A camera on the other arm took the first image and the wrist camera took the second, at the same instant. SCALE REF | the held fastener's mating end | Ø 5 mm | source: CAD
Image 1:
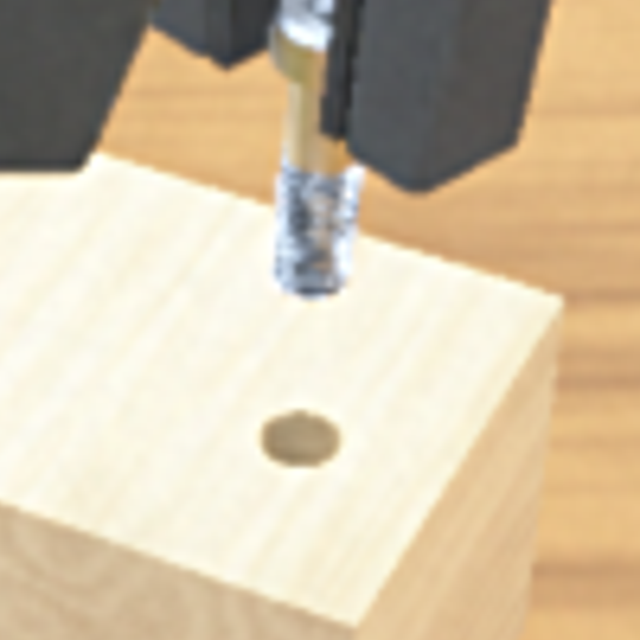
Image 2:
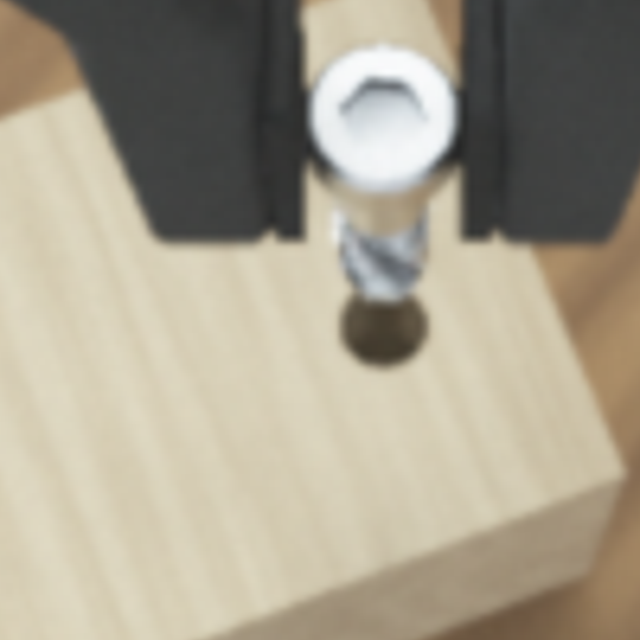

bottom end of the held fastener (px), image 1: (309, 279)
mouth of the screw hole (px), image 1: (300, 439)
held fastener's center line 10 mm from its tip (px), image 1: (324, 147)
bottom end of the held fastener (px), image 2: (383, 259)
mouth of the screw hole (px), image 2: (383, 325)
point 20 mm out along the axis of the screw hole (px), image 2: (383, 224)
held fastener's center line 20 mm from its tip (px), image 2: (382, 113)
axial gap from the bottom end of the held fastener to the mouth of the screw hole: 13.4 mm
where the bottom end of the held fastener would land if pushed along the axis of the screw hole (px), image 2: (383, 324)
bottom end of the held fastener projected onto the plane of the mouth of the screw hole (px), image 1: (300, 438)

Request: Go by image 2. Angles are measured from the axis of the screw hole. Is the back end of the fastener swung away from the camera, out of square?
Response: Yes
